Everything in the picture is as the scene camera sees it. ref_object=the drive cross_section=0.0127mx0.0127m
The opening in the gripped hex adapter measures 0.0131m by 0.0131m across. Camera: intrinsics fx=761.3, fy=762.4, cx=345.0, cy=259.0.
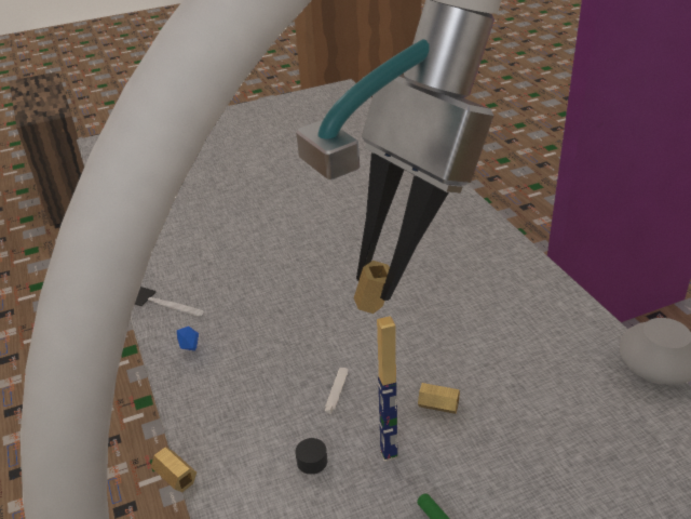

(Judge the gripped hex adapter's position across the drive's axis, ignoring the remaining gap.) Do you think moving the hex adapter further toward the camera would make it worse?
No

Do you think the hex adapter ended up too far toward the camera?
No

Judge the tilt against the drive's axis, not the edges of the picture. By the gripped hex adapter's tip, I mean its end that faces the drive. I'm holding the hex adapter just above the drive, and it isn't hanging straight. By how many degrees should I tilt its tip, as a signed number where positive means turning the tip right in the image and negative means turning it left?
14°

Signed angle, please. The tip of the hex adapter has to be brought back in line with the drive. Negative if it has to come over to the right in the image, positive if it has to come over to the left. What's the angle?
-14°

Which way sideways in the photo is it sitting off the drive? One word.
left

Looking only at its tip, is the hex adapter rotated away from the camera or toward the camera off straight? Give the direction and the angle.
Away from the camera, 9°

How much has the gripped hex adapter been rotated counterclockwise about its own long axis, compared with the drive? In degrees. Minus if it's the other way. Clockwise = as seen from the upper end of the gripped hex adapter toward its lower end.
2

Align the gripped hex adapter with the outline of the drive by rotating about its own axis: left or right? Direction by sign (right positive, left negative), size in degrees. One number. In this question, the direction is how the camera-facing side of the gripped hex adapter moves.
-2

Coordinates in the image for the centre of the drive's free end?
(386, 320)

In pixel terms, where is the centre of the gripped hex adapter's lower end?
(368, 302)

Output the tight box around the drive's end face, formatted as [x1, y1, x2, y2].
[378, 315, 394, 326]

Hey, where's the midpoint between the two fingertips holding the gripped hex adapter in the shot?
(372, 290)

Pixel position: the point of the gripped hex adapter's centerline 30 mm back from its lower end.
(376, 279)

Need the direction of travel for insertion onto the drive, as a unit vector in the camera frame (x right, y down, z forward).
[0.05, 0.80, 0.60]

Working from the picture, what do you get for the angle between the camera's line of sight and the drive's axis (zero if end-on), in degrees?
49 degrees

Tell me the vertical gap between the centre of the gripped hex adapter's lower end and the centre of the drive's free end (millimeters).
6 mm

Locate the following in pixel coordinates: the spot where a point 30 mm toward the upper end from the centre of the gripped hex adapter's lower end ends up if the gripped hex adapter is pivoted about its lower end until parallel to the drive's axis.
(366, 274)

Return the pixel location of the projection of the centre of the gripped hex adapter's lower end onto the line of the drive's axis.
(385, 315)

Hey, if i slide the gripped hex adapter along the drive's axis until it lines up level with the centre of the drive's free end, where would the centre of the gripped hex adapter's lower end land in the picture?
(368, 308)
